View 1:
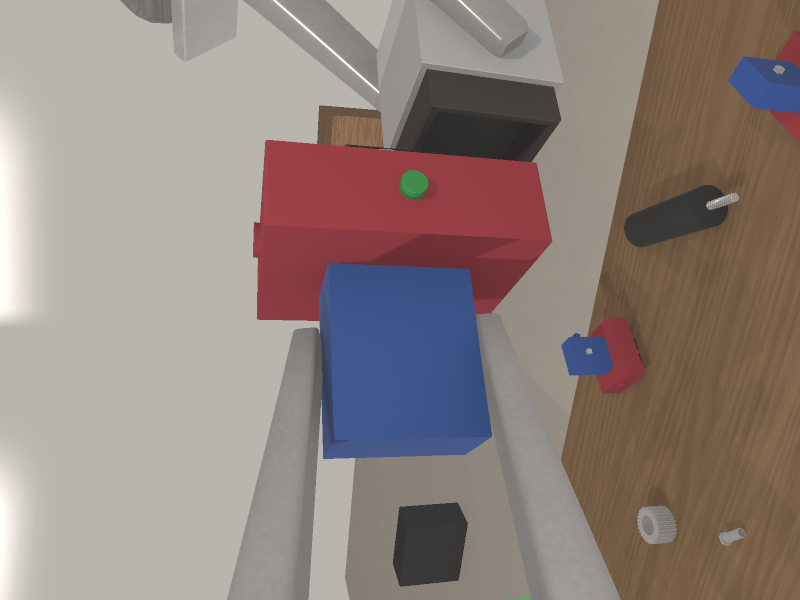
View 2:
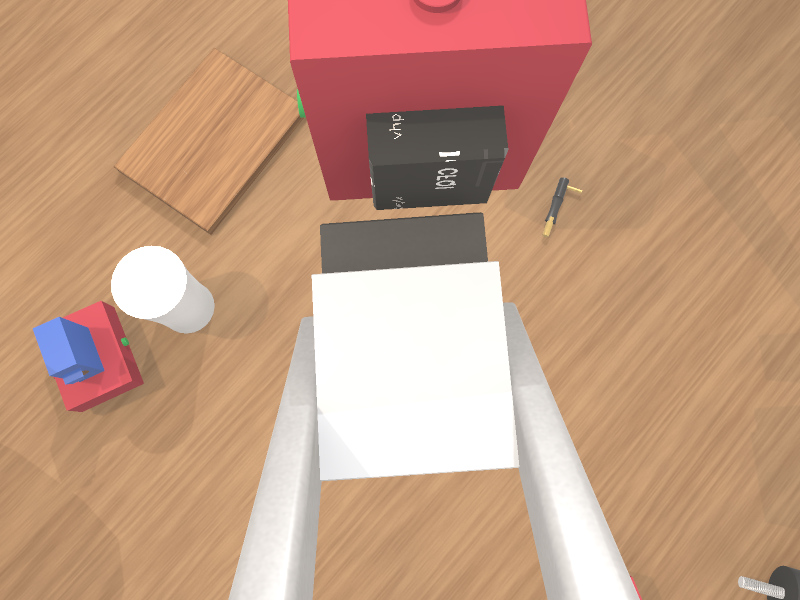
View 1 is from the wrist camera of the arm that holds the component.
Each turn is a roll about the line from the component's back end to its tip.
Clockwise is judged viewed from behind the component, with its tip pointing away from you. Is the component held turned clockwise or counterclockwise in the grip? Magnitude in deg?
Clockwise, 15°
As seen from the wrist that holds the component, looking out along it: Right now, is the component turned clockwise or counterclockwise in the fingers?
Clockwise
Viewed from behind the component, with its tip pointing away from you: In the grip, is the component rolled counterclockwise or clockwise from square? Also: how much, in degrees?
Clockwise, 15°
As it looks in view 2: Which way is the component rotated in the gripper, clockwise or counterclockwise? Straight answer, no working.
Counterclockwise
